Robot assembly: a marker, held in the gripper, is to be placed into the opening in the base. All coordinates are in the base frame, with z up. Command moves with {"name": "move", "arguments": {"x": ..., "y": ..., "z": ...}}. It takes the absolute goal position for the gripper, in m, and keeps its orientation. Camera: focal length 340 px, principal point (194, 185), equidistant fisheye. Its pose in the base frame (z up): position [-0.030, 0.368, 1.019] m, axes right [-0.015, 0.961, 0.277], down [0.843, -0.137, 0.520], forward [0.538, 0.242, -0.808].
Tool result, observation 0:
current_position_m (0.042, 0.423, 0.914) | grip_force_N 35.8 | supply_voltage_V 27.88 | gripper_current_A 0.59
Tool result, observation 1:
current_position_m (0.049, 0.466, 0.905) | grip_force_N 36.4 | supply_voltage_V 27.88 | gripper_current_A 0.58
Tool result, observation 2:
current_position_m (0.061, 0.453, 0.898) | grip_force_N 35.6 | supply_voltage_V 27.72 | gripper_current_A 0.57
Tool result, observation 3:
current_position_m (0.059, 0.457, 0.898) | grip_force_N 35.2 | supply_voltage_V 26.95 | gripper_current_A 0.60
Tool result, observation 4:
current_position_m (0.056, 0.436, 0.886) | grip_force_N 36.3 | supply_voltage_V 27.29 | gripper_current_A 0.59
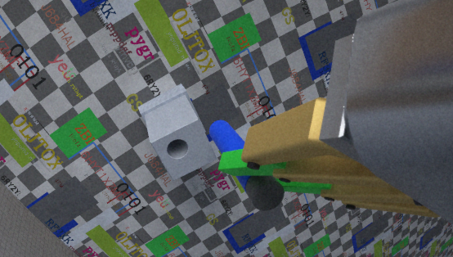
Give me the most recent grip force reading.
36.3 N
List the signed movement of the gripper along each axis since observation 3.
(-0.003, -0.021, -0.012)
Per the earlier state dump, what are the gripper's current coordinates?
(0.056, 0.436, 0.886)
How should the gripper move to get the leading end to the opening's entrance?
{"name": "move", "arguments": {"x": 0.079, "y": 0.411, "z": 0.878}}
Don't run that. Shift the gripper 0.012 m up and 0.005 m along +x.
{"name": "move", "arguments": {"x": 0.061, "y": 0.436, "z": 0.898}}
